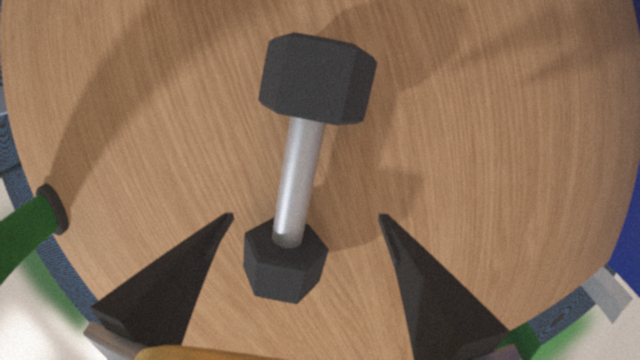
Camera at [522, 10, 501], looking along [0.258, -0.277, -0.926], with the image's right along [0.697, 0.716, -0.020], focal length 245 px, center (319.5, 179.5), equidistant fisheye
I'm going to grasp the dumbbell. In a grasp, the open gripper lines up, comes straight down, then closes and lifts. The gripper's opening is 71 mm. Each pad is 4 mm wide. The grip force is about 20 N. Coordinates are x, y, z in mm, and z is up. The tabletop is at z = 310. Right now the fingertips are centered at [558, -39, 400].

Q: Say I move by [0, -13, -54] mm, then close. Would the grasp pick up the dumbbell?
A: No.

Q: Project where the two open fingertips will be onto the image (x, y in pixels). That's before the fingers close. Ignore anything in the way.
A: [248, 188] and [347, 188]
